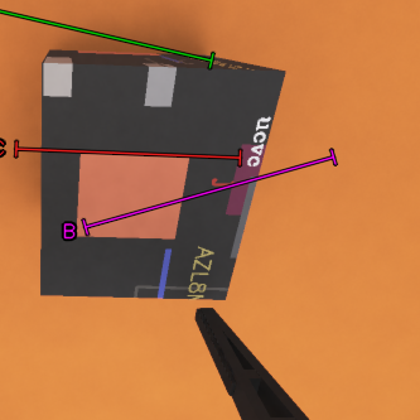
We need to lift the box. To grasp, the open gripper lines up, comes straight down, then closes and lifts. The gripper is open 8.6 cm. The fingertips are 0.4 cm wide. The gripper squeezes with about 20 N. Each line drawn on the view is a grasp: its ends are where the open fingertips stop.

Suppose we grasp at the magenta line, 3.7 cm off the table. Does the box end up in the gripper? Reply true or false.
false
